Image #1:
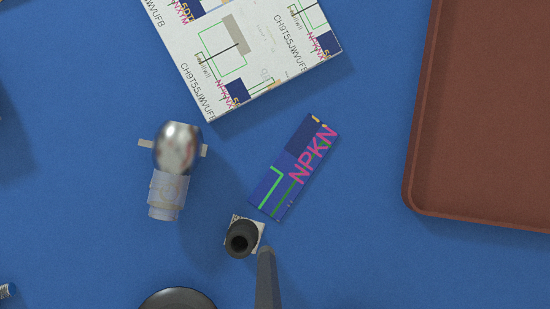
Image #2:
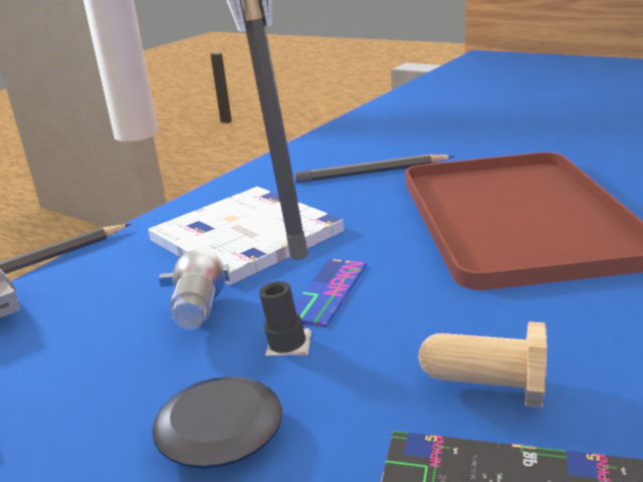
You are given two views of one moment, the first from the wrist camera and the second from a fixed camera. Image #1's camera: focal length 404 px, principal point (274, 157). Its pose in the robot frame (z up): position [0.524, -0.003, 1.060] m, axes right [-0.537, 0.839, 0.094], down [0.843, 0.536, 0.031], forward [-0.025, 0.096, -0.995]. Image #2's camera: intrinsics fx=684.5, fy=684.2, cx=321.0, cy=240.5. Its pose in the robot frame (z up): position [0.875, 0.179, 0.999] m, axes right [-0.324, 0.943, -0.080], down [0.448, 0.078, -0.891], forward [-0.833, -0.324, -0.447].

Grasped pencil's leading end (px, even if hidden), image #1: (266, 253)
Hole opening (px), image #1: (239, 244)
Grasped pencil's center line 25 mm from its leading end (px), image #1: (266, 263)
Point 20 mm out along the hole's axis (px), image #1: (236, 252)
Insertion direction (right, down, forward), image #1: [0.00, 0.00, 1.00]
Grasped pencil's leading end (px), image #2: (299, 256)
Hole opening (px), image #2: (274, 288)
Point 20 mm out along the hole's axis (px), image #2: (266, 257)
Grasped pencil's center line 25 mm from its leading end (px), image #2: (291, 215)
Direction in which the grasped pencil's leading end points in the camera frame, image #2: [0.16, 0.90, 0.41]
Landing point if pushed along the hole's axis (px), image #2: (305, 281)
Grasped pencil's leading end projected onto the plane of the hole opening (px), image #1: (266, 247)
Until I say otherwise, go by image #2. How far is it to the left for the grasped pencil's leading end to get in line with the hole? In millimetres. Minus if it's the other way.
+17.5
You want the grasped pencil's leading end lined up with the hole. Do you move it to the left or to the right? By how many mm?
Left, 17.5 mm
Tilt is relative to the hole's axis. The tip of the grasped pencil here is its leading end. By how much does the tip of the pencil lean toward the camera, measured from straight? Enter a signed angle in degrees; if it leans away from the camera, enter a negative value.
2°
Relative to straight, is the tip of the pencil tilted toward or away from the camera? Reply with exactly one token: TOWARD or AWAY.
TOWARD
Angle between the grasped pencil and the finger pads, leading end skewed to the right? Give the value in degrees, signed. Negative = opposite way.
-2
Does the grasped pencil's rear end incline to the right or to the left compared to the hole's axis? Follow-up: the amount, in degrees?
Right, 1°
